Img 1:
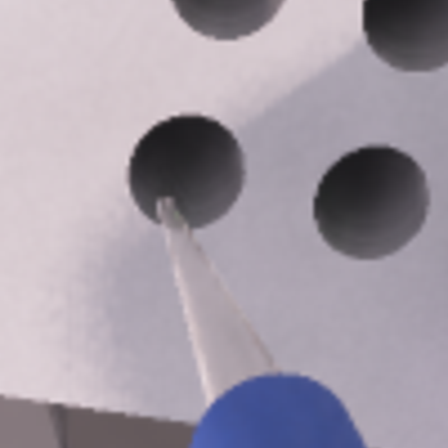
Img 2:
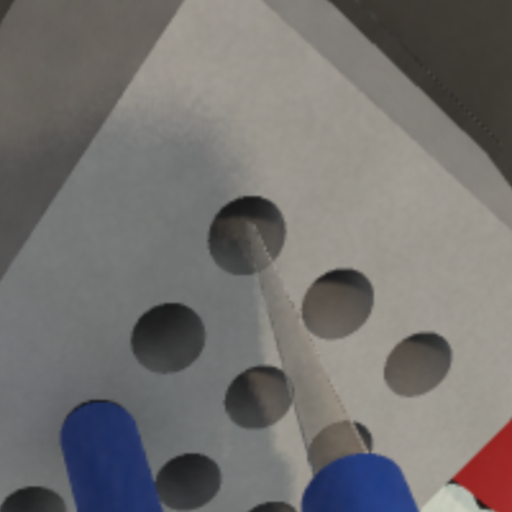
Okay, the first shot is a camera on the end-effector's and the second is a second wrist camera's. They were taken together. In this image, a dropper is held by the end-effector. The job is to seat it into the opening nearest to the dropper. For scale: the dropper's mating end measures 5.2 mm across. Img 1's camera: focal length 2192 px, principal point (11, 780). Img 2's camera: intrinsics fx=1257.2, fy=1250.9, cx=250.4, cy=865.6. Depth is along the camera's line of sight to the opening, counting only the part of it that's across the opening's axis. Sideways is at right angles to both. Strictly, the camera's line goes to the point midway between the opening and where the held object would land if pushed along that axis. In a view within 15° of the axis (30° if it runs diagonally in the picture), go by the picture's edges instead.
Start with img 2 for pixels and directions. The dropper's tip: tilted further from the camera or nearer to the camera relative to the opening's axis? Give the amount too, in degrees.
2° nearer

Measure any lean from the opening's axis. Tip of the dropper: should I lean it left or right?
Left.

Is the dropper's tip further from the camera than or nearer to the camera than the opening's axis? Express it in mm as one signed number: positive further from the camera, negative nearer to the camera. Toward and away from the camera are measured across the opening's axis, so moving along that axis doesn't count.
-2.1
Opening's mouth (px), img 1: (186, 173)
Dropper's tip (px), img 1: (164, 204)
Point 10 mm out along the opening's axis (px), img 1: (201, 222)
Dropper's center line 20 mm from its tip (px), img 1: (211, 312)
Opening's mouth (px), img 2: (247, 236)
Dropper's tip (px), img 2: (249, 227)
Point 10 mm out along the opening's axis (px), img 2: (271, 289)
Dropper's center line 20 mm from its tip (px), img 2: (296, 350)
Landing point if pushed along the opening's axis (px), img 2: (244, 215)
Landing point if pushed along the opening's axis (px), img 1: (161, 193)

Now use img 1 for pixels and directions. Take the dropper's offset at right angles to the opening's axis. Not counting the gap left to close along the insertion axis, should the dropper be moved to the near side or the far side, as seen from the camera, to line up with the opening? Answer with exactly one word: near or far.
near

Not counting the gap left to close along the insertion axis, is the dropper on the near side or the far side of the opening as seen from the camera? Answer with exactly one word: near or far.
far
